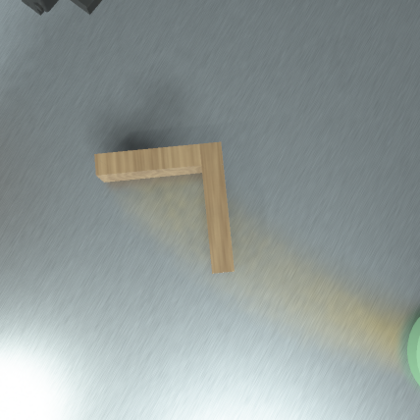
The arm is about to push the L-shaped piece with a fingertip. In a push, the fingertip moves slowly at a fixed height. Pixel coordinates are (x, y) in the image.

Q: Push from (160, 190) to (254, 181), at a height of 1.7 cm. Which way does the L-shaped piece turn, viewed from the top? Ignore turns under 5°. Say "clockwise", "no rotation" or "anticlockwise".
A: no rotation
